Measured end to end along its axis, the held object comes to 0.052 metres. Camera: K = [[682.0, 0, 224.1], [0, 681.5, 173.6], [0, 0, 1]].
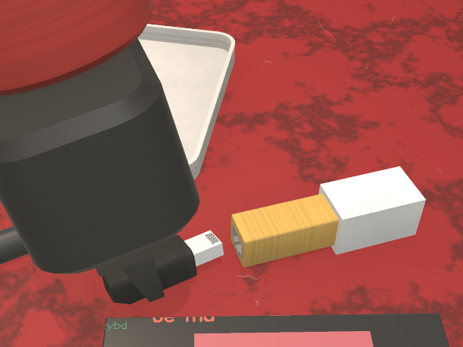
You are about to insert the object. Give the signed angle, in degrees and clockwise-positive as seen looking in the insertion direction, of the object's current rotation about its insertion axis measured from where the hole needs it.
-12.9°
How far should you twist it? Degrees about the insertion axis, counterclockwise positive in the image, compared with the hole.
-12.9
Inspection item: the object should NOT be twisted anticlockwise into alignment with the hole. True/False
True
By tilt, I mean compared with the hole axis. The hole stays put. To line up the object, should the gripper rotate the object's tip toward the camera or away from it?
Rotate the tip 6.1° toward the camera.
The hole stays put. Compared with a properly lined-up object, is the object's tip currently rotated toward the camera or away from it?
The tip is rotated 6.1° away from the camera.
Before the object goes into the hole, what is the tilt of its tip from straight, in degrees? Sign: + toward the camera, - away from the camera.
-6.1°
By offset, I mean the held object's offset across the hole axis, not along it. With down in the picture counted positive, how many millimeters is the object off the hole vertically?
-1.6 mm
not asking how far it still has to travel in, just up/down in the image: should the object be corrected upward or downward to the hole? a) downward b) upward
a
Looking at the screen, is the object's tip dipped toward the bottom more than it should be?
No
